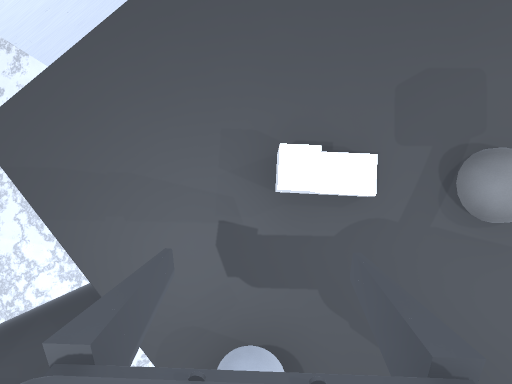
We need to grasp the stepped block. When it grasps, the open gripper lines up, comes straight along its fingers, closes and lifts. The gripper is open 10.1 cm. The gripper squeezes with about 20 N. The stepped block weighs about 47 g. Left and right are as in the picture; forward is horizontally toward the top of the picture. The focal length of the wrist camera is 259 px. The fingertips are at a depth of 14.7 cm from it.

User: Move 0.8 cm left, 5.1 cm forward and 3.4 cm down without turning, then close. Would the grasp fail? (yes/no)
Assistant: no

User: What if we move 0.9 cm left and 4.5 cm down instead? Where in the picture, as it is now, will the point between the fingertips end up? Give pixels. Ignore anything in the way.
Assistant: (249, 249)

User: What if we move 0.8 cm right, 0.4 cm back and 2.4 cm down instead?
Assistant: (273, 260)
